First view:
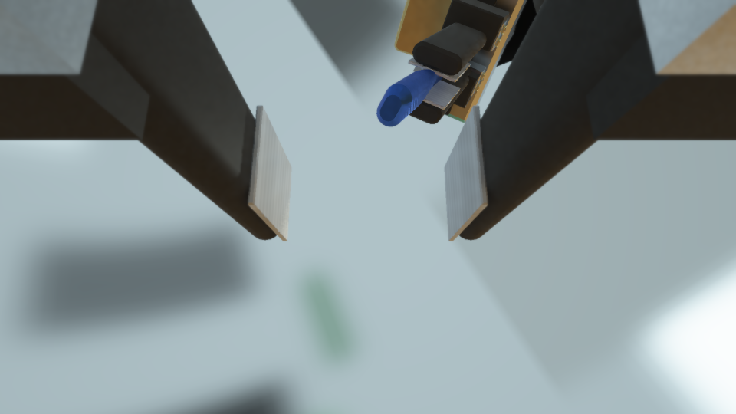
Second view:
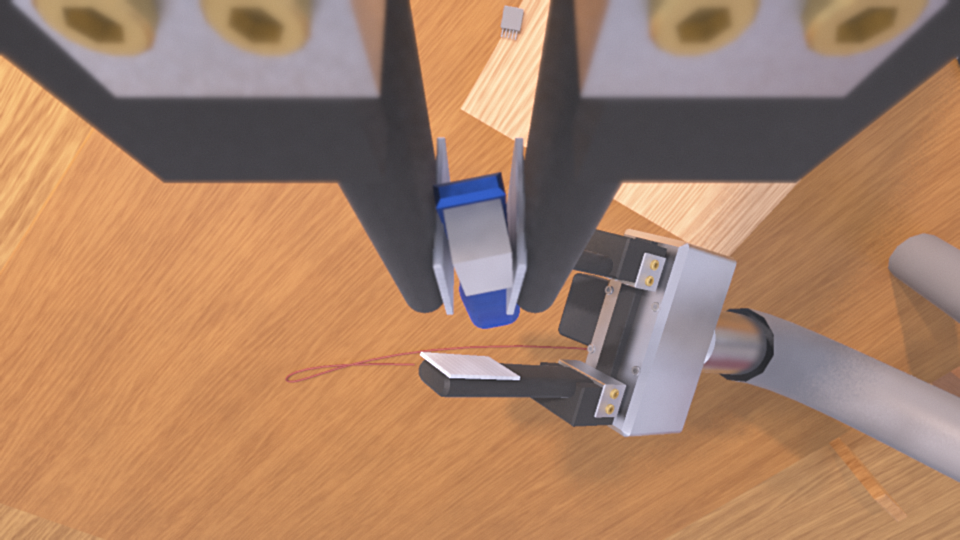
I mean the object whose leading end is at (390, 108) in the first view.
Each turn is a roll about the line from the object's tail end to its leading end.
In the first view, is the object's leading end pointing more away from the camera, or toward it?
Toward

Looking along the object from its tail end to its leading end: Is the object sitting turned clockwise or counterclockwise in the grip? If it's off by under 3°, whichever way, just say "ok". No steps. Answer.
Counterclockwise
